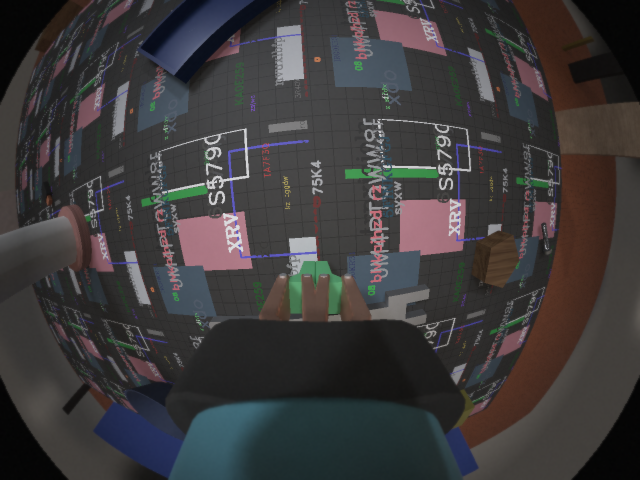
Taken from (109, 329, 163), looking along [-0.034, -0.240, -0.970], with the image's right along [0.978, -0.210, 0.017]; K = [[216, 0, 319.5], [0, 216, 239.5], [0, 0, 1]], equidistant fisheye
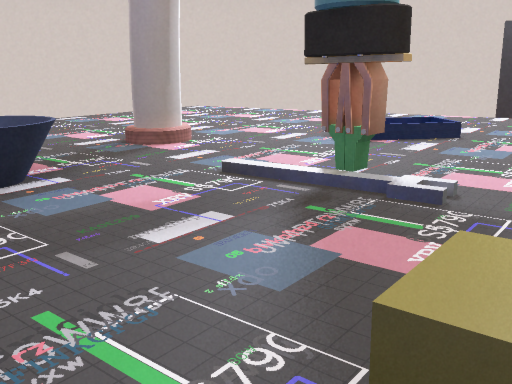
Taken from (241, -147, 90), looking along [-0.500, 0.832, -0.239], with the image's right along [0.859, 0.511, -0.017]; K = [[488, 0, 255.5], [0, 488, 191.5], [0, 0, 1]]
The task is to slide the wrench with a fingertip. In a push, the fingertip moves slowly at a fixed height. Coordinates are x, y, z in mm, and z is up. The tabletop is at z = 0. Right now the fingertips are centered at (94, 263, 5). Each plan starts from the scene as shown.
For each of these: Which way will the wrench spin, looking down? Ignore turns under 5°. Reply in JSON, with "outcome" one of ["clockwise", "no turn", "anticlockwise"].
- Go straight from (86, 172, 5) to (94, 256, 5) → {"outcome": "clockwise"}
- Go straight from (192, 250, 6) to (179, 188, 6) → {"outcome": "clockwise"}
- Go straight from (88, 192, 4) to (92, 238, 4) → {"outcome": "clockwise"}
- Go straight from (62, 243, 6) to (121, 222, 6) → {"outcome": "no turn"}
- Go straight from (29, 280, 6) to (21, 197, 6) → {"outcome": "anticlockwise"}
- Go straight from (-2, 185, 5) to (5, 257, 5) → {"outcome": "clockwise"}
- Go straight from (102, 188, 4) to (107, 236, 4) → {"outcome": "anticlockwise"}
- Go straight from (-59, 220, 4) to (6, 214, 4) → {"outcome": "no turn"}
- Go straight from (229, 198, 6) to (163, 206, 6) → {"outcome": "no turn"}
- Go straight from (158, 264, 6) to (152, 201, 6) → {"outcome": "clockwise"}
